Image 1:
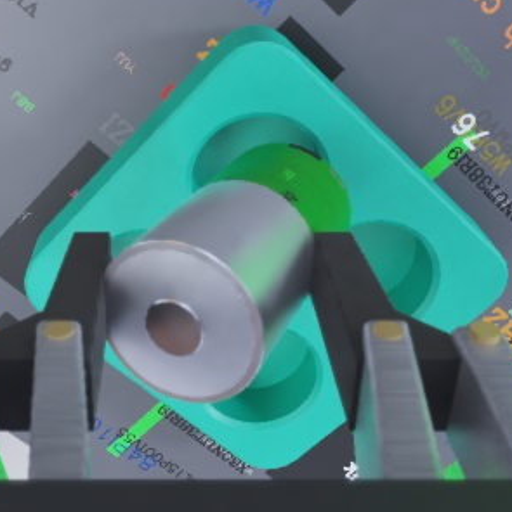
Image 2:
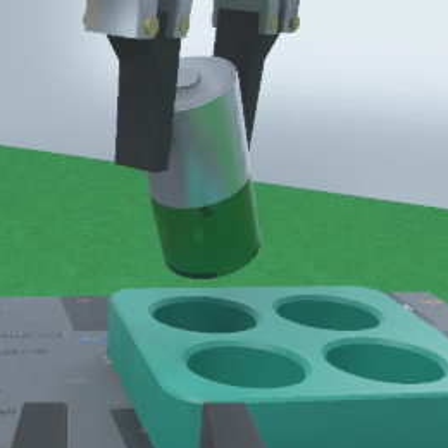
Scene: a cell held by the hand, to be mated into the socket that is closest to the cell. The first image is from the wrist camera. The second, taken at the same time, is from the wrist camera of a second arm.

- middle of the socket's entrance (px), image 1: (258, 182)
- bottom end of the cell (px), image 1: (283, 207)
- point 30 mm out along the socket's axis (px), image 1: (270, 230)
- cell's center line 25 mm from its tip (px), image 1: (247, 247)
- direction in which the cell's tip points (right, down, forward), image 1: [0.43, -0.38, 0.82]
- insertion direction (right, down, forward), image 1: [0.00, -0.44, 0.90]
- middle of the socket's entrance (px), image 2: (204, 313)
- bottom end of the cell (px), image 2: (211, 249)
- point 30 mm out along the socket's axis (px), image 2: (213, 227)
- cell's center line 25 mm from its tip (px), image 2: (200, 186)
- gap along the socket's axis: 21 mm
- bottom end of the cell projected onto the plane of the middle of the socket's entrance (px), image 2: (205, 309)
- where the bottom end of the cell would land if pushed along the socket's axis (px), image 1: (273, 175)

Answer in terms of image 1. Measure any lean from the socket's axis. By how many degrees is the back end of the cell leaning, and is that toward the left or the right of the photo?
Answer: 23.7°, toward the left.

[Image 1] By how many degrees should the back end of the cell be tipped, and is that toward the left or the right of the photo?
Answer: 23.7°, toward the right.

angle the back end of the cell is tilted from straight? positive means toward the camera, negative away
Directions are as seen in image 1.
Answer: +8.9°

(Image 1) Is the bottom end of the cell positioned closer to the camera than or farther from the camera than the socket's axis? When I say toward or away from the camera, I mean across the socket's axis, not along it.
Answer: closer

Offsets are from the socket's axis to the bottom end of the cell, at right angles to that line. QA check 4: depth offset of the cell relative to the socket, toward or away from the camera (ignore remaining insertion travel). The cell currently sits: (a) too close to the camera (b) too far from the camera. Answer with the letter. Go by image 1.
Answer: a

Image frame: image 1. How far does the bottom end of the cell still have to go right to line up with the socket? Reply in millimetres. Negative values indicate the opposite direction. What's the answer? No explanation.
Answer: -4

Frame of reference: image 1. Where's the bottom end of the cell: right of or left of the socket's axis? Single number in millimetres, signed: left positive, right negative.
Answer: -4

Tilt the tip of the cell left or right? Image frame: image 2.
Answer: Left

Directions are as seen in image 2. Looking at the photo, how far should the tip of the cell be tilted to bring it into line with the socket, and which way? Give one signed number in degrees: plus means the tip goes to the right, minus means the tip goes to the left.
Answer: -13.0°
